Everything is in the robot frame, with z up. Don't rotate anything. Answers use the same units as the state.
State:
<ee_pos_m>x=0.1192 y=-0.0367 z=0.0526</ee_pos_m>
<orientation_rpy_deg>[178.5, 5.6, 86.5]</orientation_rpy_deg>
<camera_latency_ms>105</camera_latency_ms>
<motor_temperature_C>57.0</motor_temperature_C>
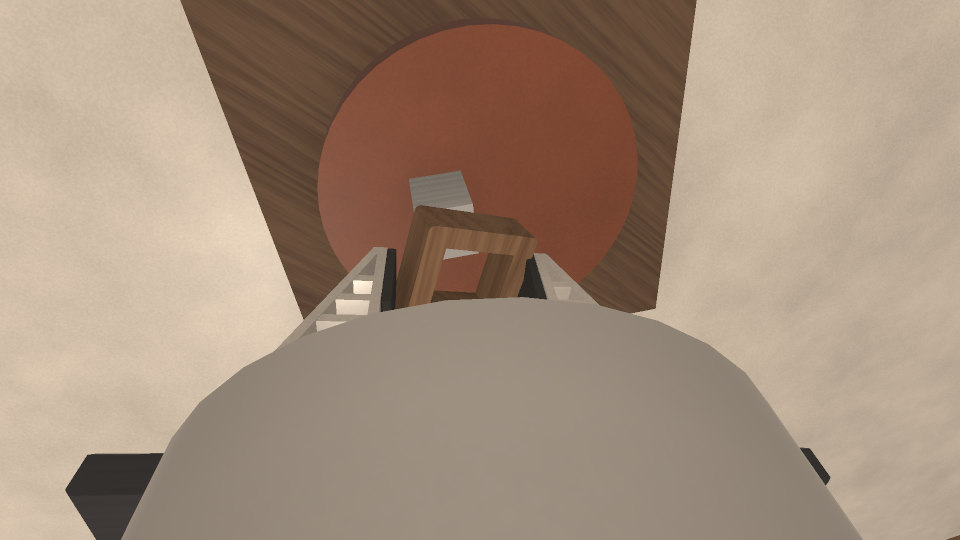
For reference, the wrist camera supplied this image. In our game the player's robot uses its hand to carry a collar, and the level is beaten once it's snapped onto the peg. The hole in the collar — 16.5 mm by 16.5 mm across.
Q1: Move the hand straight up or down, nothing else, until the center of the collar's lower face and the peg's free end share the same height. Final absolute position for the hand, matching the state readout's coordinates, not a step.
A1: x=0.1192 y=-0.0367 z=0.0484

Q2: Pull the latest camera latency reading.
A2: 105 ms

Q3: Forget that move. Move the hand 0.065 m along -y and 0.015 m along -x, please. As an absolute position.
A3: x=0.1042 y=-0.1017 z=0.0526
